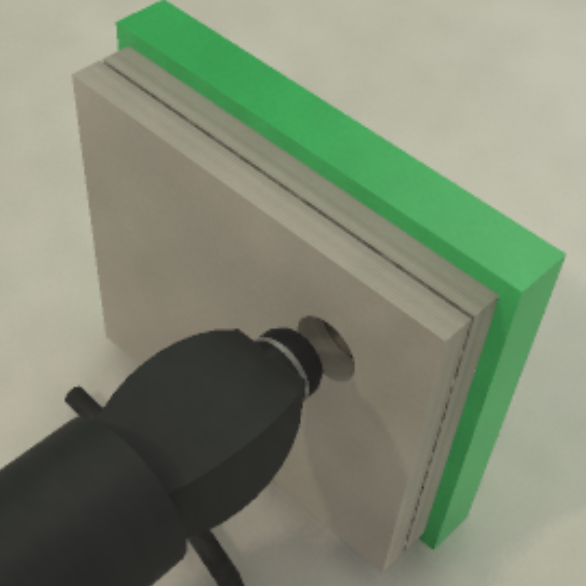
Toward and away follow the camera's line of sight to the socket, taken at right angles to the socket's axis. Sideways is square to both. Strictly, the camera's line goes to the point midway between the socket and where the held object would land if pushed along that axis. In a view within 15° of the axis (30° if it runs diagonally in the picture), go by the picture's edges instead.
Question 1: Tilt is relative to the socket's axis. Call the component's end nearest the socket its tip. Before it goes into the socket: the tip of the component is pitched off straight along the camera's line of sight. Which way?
Away from the lens
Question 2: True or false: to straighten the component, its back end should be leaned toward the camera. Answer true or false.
false
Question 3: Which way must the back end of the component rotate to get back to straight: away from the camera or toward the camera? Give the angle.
Away from the camera, 2°
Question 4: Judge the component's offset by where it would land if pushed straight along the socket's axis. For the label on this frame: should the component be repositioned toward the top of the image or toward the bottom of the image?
Bottom
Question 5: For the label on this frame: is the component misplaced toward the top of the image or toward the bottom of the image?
Top
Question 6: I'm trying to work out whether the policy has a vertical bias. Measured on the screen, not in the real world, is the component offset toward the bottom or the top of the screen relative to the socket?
Top
